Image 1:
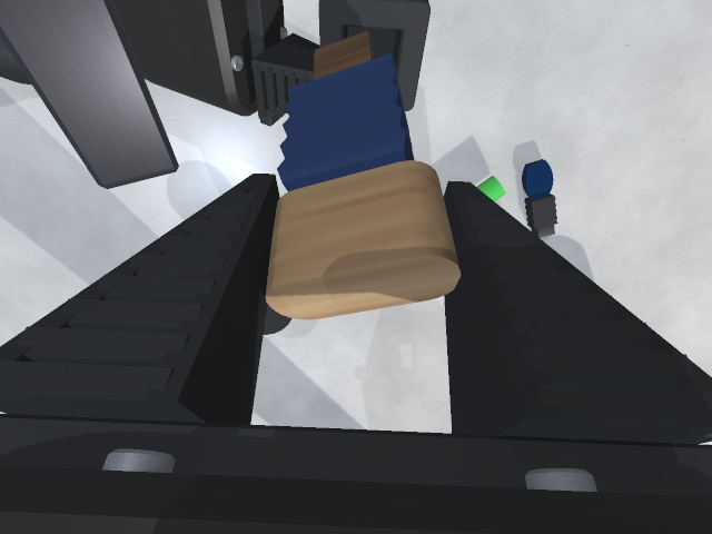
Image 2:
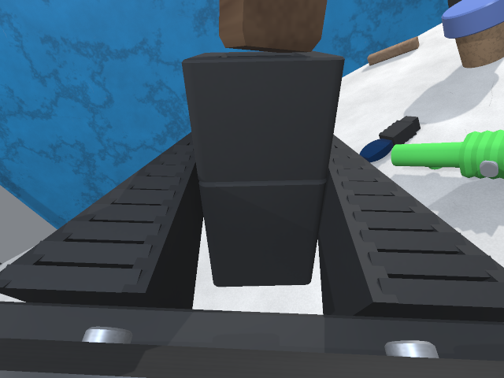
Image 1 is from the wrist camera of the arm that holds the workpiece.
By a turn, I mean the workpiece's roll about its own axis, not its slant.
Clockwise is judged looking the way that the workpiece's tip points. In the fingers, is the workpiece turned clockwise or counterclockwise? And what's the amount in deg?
19° counterclockwise

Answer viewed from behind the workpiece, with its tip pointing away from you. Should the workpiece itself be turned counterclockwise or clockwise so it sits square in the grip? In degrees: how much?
19° clockwise

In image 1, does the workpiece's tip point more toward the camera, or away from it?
Away

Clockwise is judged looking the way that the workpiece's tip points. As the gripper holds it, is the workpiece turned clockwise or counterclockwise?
Counterclockwise
